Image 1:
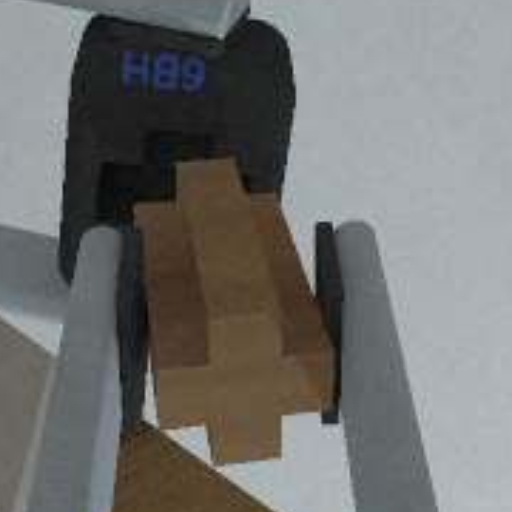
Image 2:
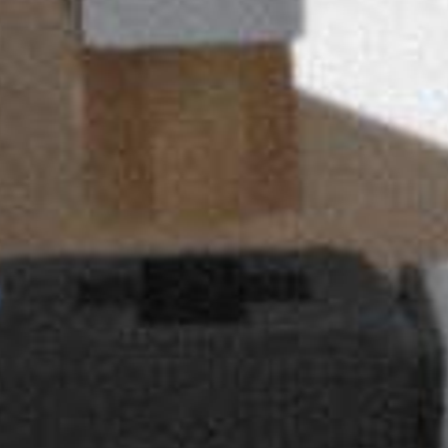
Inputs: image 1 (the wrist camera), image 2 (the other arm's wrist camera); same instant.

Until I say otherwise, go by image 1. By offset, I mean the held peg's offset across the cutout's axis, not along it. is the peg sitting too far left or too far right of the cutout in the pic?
too far right
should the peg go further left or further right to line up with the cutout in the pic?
further left
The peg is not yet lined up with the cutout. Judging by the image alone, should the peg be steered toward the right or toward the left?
Toward the left
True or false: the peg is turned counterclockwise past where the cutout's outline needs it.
True
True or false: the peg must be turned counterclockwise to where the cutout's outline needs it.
False
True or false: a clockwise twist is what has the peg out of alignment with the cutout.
False
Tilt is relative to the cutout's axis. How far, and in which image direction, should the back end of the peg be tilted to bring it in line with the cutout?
7.0° to the left
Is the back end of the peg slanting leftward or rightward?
It slants rightward.
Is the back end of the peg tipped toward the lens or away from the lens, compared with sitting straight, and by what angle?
Toward the lens, 2.1°
